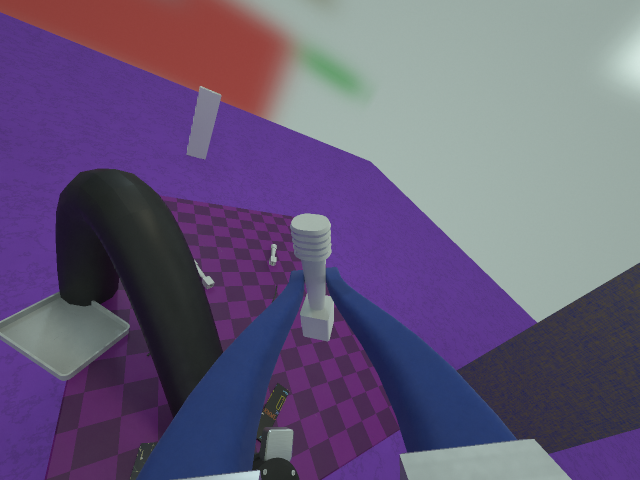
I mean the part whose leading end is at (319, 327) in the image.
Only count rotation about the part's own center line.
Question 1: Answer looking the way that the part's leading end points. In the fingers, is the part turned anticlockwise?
No
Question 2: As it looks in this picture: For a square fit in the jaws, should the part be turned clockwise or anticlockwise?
Anticlockwise
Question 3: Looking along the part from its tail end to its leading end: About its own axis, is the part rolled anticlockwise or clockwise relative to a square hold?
Clockwise
